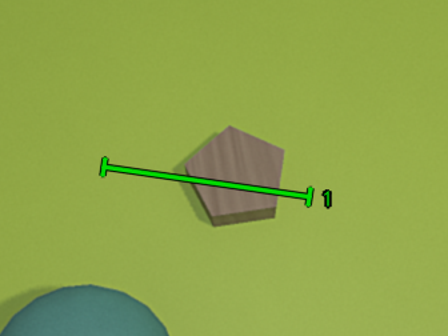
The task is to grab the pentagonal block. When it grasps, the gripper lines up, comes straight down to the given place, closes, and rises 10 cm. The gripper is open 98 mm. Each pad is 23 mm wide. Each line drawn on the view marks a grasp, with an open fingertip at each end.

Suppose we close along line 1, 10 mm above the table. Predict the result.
It's held firmly, and lifts cleanly.
